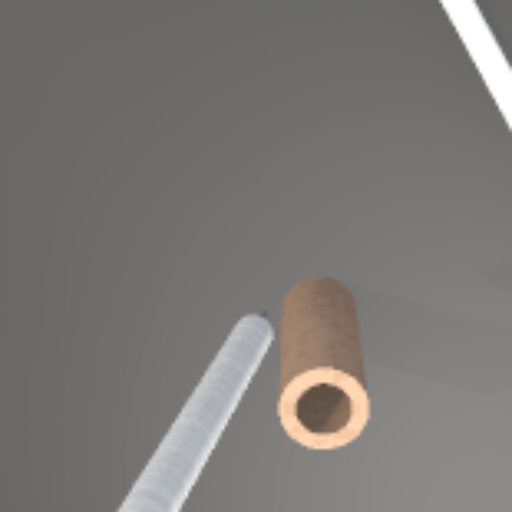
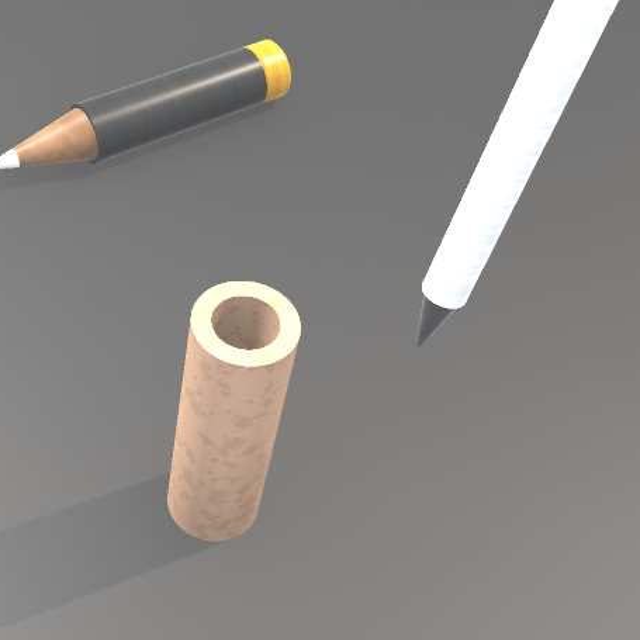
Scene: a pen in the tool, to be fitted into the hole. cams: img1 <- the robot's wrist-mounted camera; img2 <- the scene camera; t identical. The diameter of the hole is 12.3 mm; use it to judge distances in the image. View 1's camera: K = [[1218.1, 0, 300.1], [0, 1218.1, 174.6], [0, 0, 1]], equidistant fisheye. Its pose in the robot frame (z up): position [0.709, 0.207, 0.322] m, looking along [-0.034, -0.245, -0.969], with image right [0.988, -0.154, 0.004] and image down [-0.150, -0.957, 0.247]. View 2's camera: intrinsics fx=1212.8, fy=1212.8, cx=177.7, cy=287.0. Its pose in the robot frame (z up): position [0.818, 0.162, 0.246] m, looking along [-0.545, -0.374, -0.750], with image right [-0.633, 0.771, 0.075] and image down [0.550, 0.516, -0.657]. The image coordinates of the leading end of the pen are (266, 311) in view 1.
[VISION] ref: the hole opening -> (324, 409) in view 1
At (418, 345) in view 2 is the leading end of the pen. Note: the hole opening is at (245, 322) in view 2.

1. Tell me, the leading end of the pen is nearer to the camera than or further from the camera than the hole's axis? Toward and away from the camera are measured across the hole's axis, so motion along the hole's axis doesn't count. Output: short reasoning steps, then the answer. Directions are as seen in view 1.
View 1: leading end at (266, 311), hole at (324, 409)
View 2: leading end at (418, 345), hole at (245, 322)
Let g be the gap along the axis, d the offset away from view 1's camera, and s the offset to the right in view 1
s ≈ -11.8 mm
In view 1 it looks -20.1 mm out along the axis: 0.43 g + 0.9 d + 0.05 s = -20.1
In view 2 it looks 1.5 mm out along the axis: 0.65 g + 0.47 d - 0.6 s = 1.5
Solving: g = 10.8 mm, d = -26.9 mm
Final answer: nearer

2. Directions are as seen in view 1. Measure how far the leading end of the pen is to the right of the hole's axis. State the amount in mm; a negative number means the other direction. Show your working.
Leading end at (266, 311), hole at (324, 409)
Gap along the axis ≈ 10.7 mm
Pushed straight in, it lands at (267, 293)
Its miss has a component of 56.1 px to the left
Scale that way ≈ 4.74 px/mm
Offset = 56.1 / 4.74 = 11.8 mm
Final answer: -11.8

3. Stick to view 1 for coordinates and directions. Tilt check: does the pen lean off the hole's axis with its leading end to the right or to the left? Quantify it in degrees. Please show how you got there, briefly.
Leading end at (266, 311)
50 mm back along its center line: (203, 417)
If it were straight, that would be at (259, 420)
The difference has a component of 56.0 px to the left
At about 6.19 px/mm, that's 56.0 / 6.19 = 9.0 mm
Its back end leans asin(9.0 / 50) = 10° that way, so its leading end points to the right
Final answer: right, 10 degrees
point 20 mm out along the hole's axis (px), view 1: (326, 451)
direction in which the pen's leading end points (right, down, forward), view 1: [0.18, -0.24, 0.95]
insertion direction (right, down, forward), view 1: [0.00, -0.25, 0.97]
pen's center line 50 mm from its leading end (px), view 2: (542, 89)
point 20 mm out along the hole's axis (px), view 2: (260, 244)
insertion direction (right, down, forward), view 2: [-0.08, 0.66, 0.75]
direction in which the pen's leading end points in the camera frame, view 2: [-0.21, 0.73, 0.65]
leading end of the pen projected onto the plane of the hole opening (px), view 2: (404, 384)
